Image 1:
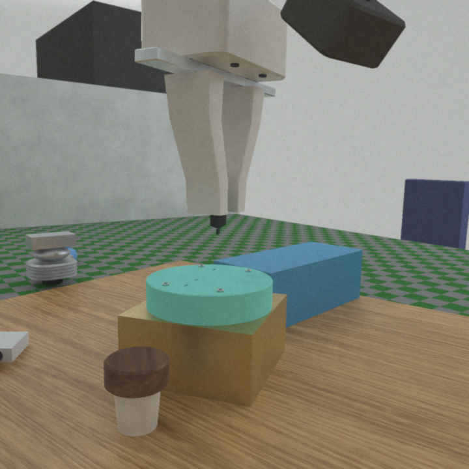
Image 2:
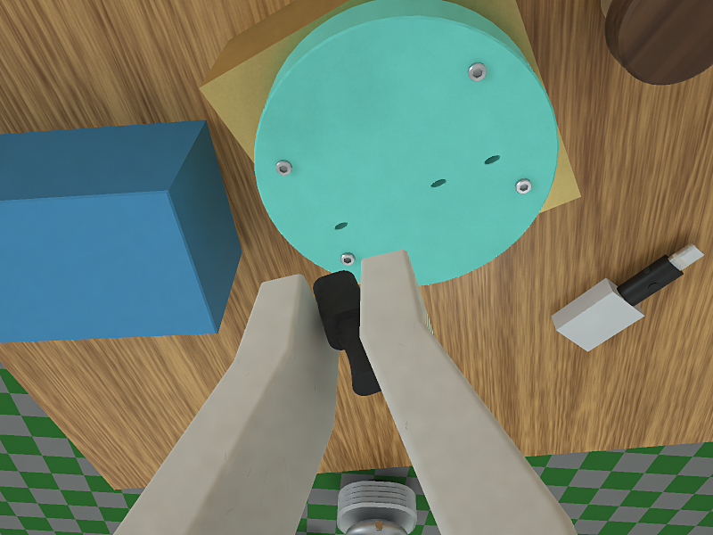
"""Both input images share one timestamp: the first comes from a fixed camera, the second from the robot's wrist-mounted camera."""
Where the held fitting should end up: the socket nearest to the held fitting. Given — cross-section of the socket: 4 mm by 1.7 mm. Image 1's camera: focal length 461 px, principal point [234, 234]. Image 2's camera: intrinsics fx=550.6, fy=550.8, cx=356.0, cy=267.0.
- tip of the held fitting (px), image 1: [218, 233]
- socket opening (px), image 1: [213, 269]
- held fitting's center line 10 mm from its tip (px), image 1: [218, 219]
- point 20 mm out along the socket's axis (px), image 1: [214, 239]
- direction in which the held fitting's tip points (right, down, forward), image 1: [-0.03, 0.88, 0.47]
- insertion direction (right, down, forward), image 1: [-0.02, 0.99, 0.15]
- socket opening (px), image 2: [341, 226]
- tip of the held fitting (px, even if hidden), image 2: [331, 277]
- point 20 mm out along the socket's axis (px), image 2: [337, 273]
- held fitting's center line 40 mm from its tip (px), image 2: [368, 376]
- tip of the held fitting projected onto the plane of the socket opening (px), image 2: [336, 219]
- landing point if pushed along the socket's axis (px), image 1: [217, 269]
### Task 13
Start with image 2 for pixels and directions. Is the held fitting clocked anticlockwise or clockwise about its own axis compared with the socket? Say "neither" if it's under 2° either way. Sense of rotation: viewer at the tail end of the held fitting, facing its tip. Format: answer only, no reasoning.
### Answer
clockwise
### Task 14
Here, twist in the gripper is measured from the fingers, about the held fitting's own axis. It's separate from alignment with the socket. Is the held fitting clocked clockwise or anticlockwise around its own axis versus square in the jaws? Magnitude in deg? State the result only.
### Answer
clockwise, 3°
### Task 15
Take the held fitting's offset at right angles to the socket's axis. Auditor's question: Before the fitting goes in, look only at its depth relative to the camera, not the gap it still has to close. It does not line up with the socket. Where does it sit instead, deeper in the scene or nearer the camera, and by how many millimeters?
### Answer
Nearer the camera, 2.0 mm
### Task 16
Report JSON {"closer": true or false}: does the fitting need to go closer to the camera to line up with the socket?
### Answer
{"closer": false}
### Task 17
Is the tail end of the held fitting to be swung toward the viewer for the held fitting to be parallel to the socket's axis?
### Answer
no
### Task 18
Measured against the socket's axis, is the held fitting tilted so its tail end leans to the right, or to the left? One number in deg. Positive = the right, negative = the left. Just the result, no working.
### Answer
11
